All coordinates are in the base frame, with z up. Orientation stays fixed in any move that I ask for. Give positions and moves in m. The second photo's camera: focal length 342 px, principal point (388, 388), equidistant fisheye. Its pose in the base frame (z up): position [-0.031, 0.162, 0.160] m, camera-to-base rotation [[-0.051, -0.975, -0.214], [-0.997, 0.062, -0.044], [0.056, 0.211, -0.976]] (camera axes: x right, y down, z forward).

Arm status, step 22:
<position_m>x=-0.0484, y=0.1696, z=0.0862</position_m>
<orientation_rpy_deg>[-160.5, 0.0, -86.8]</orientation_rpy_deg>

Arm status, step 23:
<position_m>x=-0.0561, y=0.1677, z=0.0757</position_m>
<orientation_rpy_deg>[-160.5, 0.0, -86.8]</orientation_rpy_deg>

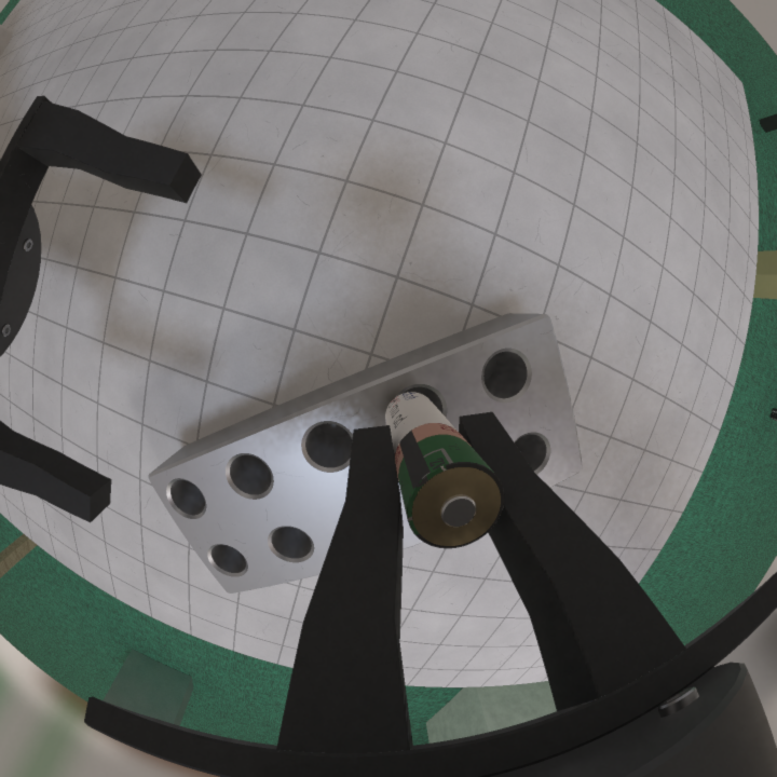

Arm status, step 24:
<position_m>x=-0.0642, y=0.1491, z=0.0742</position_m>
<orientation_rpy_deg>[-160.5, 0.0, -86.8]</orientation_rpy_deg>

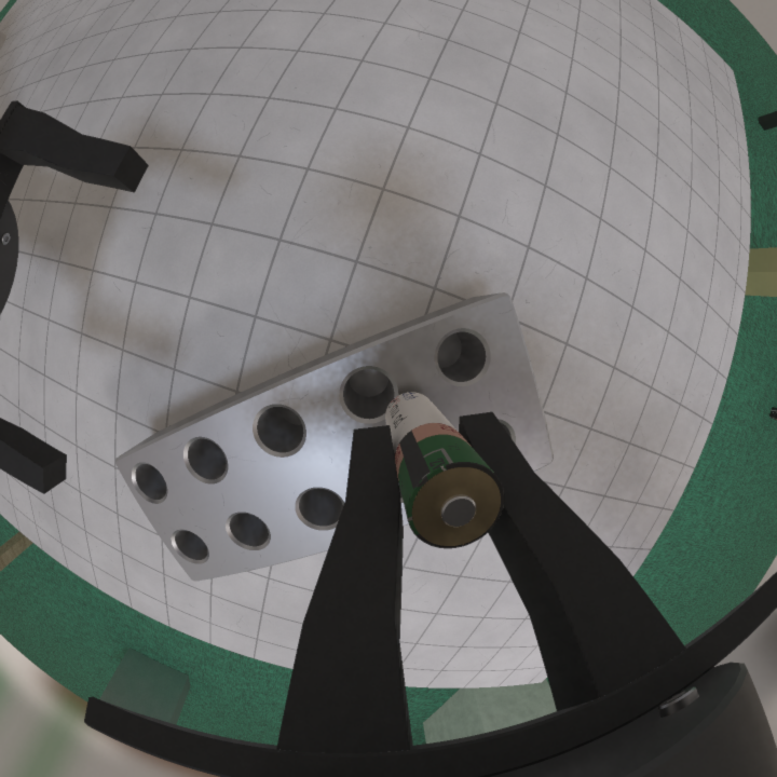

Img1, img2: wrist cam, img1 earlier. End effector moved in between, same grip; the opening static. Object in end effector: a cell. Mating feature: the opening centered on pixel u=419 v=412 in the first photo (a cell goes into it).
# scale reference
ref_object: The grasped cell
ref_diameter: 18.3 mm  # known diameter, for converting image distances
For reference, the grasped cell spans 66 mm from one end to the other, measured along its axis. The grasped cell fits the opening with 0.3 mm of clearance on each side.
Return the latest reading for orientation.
[-160.5, 0.0, -86.8]
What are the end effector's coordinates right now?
x=-0.0642, y=0.1491, z=0.0742
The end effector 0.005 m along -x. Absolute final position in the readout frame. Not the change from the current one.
x=-0.0692, y=0.1491, z=0.0742
